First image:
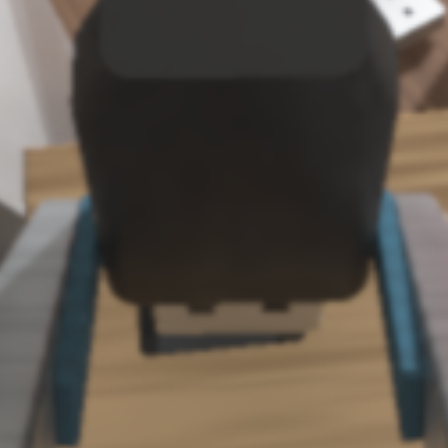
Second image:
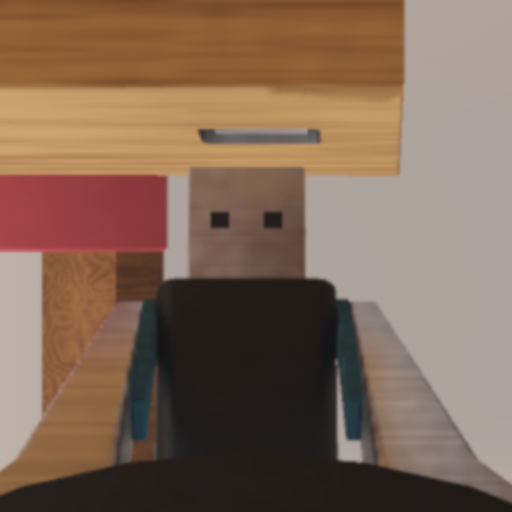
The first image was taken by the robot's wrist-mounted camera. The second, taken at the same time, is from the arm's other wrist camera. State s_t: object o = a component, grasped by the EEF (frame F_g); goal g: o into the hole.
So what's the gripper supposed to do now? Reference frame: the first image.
Twist the component 5° counterclockwise, as seen from its back end. Shift the component 1 mm left. Then guide it straight in.
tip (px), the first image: (238, 302)
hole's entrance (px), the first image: (220, 315)
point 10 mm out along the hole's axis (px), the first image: (222, 270)
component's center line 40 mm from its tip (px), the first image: (234, 71)
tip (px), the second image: (246, 172)
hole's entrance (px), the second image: (259, 136)
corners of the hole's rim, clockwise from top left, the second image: (196, 128), (319, 128), (321, 144), (202, 143)
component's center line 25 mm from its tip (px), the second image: (246, 412)
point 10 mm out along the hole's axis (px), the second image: (256, 229)
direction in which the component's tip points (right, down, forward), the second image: [0.00, -0.98, 0.20]
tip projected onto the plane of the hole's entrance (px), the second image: (247, 134)
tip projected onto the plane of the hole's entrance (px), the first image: (236, 319)

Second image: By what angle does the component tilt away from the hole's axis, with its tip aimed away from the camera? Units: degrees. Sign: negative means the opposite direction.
0

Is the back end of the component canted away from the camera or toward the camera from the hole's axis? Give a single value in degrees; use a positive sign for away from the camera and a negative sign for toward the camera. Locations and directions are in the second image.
0
